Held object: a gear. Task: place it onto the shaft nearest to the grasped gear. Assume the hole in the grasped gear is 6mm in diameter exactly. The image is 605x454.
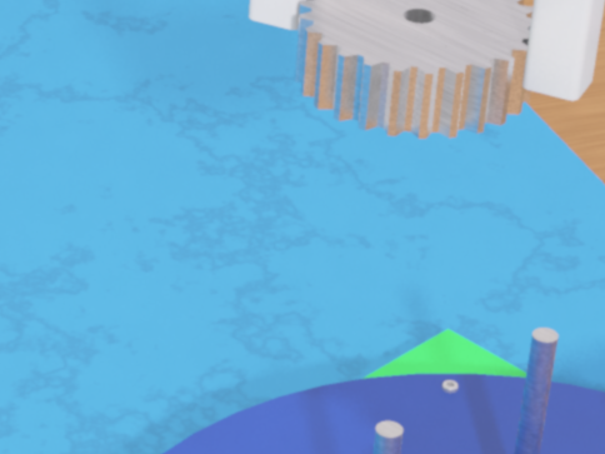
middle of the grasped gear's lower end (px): [412, 79]
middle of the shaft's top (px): [389, 429]
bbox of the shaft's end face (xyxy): [375, 420, 403, 437]
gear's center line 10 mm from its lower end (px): [417, 31]
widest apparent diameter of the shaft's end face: 27 px
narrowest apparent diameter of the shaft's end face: 16 px
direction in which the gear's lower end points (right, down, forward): [-0.01, 0.80, 0.60]
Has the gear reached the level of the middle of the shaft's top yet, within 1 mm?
no
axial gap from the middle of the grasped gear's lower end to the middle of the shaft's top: 82.1 mm
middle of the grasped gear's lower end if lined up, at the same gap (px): [426, 83]
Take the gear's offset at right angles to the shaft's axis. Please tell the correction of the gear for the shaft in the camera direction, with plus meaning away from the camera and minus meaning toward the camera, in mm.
-1.1 mm
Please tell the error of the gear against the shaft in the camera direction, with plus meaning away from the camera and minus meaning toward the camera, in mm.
+1.1 mm
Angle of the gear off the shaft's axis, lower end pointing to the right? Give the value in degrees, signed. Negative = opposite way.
0
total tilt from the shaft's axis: 0°
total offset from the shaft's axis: 2.9 mm
